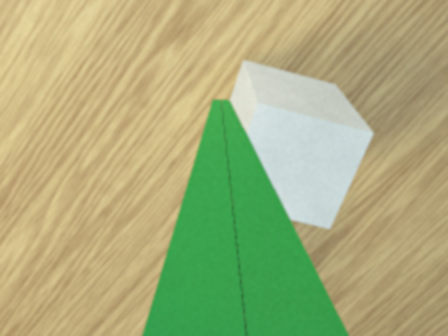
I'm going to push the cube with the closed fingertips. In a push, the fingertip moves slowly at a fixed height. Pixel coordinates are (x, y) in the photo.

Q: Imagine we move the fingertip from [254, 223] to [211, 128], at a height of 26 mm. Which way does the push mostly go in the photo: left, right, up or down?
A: up

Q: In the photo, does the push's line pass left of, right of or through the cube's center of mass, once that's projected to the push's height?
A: Left of it

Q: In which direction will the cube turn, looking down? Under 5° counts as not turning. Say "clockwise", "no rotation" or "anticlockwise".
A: clockwise
